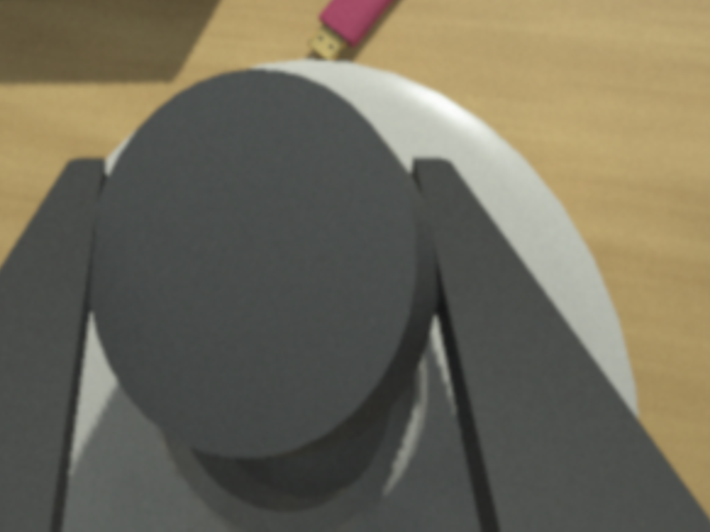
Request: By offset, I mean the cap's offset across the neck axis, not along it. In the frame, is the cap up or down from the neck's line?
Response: It's up from the line in the frame.

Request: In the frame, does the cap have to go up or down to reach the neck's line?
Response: It has to go down in the frame.

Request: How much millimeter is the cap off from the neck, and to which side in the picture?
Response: 1.4 mm to the right

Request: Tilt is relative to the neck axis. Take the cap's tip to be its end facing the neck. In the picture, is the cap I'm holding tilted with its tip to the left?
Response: No

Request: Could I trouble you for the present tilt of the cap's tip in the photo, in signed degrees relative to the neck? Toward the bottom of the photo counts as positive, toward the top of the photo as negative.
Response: +3°

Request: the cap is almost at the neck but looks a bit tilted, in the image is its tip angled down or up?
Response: its tip is angled down.
